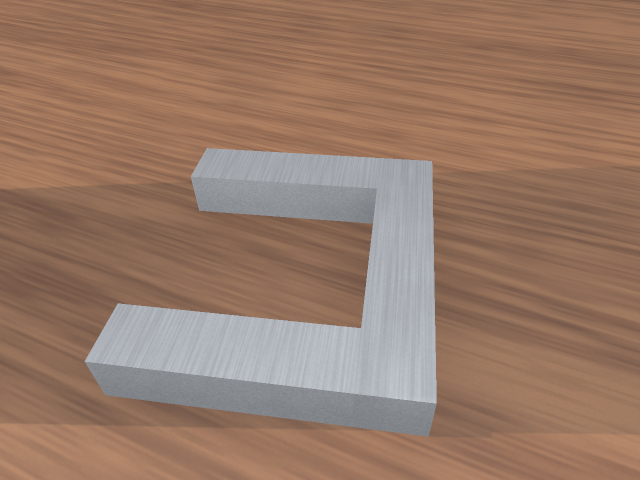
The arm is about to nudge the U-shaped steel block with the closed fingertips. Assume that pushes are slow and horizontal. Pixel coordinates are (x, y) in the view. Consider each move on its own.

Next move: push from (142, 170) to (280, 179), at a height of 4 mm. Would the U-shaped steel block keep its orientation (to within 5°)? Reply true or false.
false

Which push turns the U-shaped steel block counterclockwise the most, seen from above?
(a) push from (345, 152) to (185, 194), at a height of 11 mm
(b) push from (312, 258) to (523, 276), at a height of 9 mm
(a)

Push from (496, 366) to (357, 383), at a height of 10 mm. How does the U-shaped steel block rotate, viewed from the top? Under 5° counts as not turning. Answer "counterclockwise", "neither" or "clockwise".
clockwise

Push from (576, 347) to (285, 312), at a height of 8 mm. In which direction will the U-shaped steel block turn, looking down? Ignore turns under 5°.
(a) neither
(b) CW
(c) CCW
b

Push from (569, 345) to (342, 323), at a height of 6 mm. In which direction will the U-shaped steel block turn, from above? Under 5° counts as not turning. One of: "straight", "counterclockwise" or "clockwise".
clockwise

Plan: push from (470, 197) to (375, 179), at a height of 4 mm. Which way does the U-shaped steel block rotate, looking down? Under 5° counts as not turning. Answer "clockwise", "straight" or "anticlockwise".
anticlockwise

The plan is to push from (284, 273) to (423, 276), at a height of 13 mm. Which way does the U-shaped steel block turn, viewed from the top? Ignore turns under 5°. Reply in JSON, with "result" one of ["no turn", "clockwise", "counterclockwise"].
{"result": "counterclockwise"}
